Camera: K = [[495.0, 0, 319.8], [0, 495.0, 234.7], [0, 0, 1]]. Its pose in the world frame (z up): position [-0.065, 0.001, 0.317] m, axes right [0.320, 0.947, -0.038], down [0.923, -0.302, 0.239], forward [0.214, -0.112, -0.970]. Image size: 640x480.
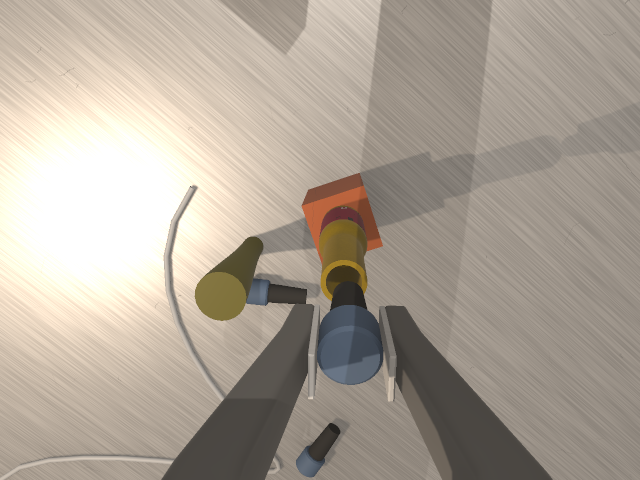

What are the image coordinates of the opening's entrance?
(343, 282)
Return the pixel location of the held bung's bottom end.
(348, 295)
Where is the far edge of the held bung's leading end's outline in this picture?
(348, 309)
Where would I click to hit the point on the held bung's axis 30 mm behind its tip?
(349, 339)
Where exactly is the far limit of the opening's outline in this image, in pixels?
(344, 299)
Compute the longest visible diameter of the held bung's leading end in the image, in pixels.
31 px
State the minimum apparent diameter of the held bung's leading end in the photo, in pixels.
28 px
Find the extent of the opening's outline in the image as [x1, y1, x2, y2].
[325, 265, 362, 299]
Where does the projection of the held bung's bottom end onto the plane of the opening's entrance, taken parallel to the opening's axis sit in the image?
(347, 282)
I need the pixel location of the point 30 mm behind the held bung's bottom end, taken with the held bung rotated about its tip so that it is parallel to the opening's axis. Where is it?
(350, 334)
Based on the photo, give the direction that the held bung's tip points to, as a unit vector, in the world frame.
[-0.05, 0.02, -1.00]
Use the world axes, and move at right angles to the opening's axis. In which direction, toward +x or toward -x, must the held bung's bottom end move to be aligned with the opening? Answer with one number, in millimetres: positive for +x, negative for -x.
-0.4
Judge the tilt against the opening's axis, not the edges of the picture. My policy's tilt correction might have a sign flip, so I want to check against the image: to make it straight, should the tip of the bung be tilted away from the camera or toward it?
The tip should be tilted away from the camera.
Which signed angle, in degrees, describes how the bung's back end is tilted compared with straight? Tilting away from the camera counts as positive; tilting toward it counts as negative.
+2.8°
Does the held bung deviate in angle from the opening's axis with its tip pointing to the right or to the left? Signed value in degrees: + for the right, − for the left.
0.3
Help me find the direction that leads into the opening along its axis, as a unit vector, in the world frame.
[0.00, 0.00, -1.00]
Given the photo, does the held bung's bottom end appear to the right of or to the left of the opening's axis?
Right
